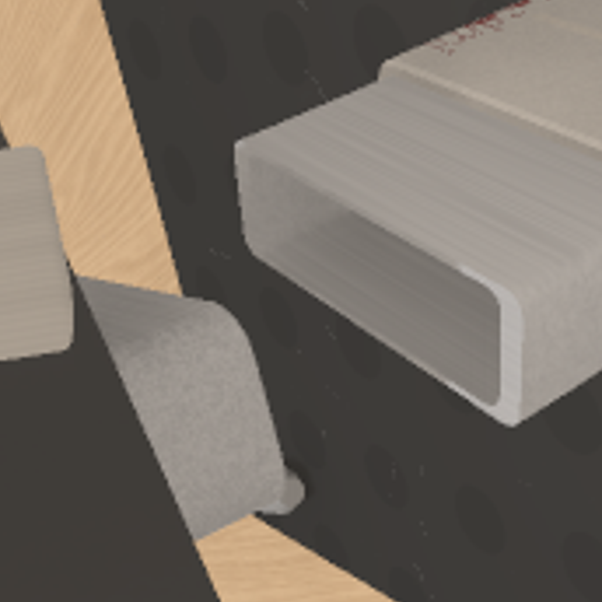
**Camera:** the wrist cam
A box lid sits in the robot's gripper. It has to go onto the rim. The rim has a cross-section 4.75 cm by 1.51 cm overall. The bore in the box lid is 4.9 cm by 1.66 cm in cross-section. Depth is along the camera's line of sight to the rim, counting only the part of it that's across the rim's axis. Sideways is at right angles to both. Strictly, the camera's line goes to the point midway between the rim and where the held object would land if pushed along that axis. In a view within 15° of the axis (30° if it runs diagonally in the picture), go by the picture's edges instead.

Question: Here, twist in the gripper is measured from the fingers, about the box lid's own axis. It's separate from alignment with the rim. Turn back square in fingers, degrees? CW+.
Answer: +28.0°
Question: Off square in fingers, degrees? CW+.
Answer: -28.0°
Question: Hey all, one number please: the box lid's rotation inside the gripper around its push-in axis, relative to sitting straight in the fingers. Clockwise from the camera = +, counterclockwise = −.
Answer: -28.0°
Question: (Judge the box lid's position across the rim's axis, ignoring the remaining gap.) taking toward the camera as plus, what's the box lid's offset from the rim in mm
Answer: -18.7 mm
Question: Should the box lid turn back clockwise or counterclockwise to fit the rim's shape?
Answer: clockwise
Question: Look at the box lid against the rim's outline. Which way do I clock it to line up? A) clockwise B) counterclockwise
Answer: A
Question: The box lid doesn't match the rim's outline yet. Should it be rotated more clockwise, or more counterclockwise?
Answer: It should be rotated more clockwise.
